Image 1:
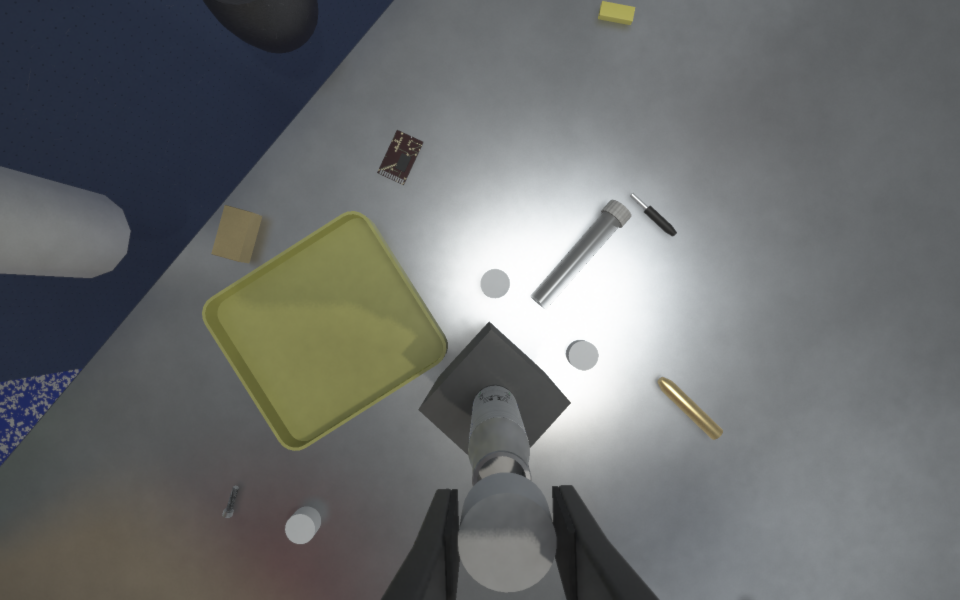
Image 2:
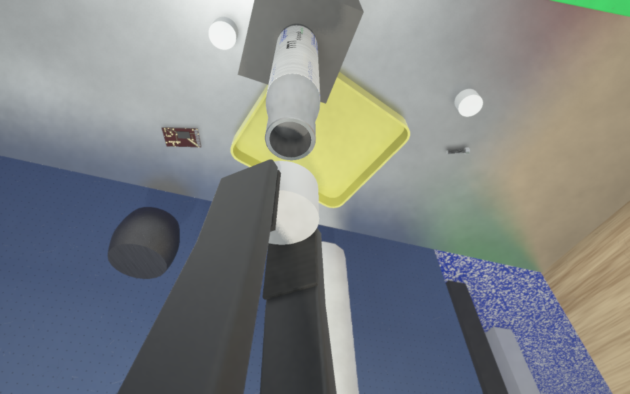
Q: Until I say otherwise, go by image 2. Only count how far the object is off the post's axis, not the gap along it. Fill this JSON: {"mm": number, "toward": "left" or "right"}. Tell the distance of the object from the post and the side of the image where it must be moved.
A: {"mm": 1, "toward": "right"}
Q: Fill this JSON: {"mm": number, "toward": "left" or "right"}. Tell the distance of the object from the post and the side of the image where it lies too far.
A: {"mm": 1, "toward": "left"}
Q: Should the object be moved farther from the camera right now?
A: No
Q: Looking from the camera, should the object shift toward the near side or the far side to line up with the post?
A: Near side
